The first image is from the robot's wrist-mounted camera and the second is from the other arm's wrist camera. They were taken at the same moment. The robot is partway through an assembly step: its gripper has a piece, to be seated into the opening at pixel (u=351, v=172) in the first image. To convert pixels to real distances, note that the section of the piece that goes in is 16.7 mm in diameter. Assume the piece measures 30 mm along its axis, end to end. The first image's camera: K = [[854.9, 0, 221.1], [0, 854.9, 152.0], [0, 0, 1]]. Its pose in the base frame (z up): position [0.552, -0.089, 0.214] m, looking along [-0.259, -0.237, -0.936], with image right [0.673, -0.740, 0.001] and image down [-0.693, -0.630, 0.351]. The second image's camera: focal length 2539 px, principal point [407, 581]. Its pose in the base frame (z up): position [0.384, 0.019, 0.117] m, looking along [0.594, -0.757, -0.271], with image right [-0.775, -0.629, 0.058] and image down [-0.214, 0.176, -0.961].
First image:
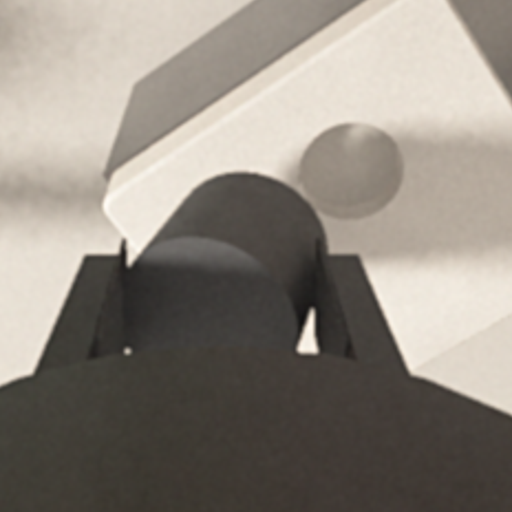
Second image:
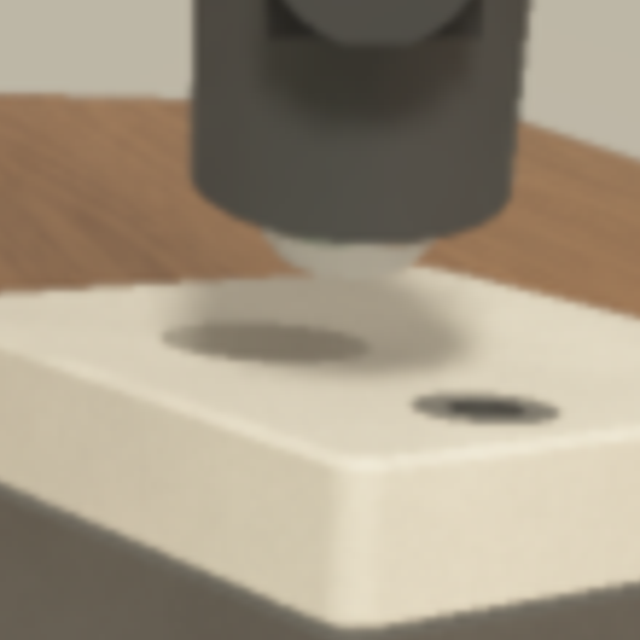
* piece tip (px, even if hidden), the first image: [258, 230]
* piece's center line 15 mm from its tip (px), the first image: [233, 272]
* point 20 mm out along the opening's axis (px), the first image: [370, 221]
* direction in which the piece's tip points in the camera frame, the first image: [0.28, -0.34, 0.90]
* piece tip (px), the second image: [346, 247]
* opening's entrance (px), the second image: [266, 342]
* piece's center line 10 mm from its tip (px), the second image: [353, 127]
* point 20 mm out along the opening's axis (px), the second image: [276, 106]
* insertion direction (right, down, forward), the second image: [-0.06, 0.96, 0.27]
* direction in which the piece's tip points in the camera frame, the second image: [-0.07, 0.85, 0.53]
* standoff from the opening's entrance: 10.9 mm
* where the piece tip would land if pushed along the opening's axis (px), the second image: [339, 383]
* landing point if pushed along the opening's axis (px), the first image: [255, 202]
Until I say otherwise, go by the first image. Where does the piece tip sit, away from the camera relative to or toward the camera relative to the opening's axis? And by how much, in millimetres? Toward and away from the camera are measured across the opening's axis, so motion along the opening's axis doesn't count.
away, 1.7 mm
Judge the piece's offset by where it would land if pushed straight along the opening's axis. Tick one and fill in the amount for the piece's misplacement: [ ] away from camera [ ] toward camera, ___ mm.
Away from camera, 1.7 mm
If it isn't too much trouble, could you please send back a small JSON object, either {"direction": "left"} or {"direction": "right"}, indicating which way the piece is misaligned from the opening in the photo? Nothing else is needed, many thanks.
{"direction": "left"}
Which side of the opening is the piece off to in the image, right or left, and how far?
Left, 17.3 mm
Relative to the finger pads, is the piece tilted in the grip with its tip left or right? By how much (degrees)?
right, 16°
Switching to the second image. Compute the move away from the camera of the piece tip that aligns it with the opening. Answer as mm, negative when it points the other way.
16.3
